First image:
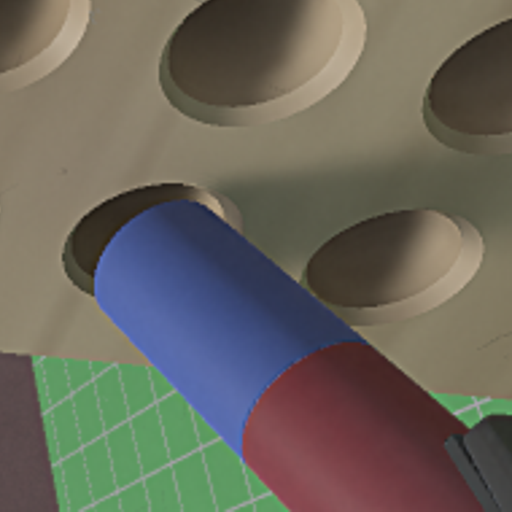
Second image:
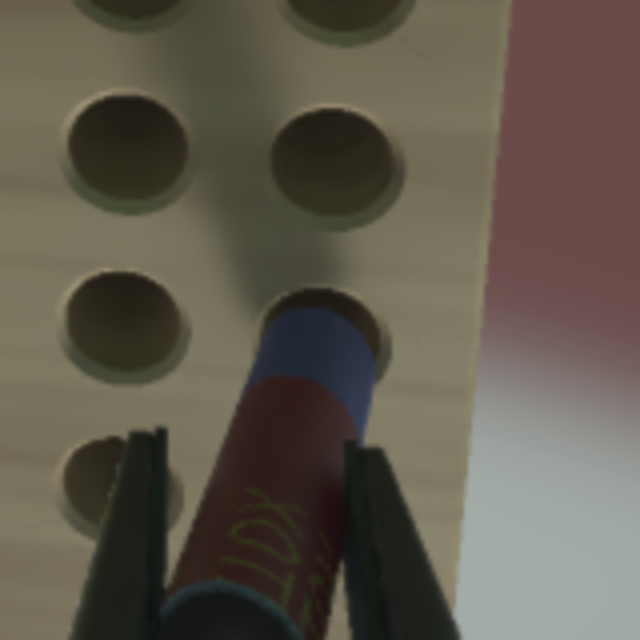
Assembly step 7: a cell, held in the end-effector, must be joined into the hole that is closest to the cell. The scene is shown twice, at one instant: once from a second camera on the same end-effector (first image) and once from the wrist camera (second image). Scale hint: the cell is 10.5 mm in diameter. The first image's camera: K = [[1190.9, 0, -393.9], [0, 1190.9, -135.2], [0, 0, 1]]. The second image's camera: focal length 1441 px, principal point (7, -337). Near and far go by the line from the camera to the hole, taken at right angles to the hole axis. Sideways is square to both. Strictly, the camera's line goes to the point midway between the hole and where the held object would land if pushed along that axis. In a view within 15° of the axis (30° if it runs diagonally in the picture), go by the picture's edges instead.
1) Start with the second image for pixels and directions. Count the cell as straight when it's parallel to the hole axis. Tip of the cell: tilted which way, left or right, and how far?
10° to the right
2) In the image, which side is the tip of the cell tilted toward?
Right
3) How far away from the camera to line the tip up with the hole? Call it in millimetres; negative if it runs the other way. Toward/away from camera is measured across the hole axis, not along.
-0.6
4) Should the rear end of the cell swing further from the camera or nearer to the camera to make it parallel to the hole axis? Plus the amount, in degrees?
further, 16 deg
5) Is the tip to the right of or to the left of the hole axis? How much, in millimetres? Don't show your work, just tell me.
left, 0.6 mm
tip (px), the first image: (154, 258)
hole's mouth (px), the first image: (152, 245)
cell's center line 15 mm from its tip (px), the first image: (325, 421)
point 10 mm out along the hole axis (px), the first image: (212, 367)
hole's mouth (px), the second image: (321, 345)
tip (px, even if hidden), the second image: (317, 363)
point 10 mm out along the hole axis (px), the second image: (331, 425)
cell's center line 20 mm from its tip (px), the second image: (285, 475)
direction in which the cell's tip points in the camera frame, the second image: [0.33, 0.02, 0.94]
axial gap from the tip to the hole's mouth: 1.7 mm
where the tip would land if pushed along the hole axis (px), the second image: (315, 351)
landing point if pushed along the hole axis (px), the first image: (145, 240)
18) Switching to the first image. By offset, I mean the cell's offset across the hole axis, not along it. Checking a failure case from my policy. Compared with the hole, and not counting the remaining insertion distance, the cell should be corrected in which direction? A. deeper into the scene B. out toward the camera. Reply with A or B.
A
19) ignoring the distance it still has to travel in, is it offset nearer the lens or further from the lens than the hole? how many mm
nearer the lens, 0.8 mm
